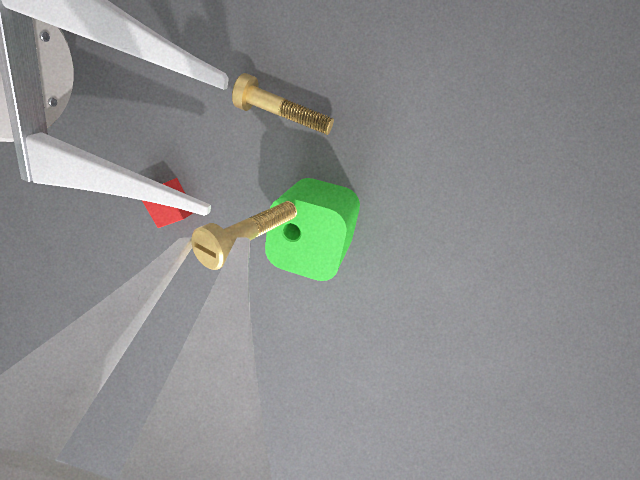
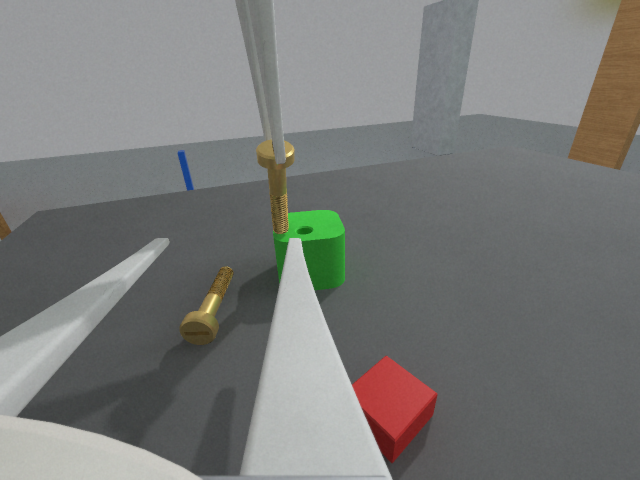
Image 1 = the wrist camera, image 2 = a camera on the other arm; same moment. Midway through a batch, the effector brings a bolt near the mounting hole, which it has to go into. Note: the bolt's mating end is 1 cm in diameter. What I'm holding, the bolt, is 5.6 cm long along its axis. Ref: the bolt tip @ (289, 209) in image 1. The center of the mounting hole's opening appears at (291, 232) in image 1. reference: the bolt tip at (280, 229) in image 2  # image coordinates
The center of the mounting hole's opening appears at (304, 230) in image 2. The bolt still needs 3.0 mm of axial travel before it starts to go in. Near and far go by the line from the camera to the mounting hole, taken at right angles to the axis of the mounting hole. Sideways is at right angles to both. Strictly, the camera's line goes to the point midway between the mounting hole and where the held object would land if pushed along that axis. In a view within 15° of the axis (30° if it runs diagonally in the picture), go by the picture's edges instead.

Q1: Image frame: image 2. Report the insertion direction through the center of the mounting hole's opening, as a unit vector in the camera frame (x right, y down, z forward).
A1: [0.04, 0.88, 0.48]

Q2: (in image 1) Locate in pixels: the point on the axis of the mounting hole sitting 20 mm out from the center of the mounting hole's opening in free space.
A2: (277, 248)

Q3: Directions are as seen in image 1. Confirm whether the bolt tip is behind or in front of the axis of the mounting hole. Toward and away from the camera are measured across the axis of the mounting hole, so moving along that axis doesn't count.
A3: in front

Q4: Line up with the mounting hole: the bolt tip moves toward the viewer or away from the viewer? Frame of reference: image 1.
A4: away

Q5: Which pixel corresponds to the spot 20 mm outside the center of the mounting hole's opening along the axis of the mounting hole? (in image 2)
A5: (301, 200)

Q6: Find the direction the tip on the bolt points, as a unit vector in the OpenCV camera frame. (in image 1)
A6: [0.56, -0.36, 0.75]

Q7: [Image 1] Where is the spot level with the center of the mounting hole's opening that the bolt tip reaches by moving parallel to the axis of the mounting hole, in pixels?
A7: (292, 207)

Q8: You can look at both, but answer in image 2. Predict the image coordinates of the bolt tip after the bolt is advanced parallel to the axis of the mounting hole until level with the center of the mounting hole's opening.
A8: (281, 233)

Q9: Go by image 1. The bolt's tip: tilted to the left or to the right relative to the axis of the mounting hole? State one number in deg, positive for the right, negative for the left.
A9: +14

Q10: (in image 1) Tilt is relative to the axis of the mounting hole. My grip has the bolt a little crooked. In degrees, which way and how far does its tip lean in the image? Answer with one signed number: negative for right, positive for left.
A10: -14°

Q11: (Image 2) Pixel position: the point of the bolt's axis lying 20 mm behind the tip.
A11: (279, 204)

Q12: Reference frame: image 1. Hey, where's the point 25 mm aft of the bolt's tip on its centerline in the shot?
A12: (257, 225)

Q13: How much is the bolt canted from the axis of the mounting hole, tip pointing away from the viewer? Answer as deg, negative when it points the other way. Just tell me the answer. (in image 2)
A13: +17

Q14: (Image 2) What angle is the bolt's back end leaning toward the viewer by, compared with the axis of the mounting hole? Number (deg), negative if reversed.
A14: +17

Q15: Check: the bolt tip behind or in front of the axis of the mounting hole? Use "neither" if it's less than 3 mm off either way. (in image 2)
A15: neither

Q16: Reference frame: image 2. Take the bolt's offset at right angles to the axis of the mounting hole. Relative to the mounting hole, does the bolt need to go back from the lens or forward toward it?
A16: Back from the lens, 1.8 mm.
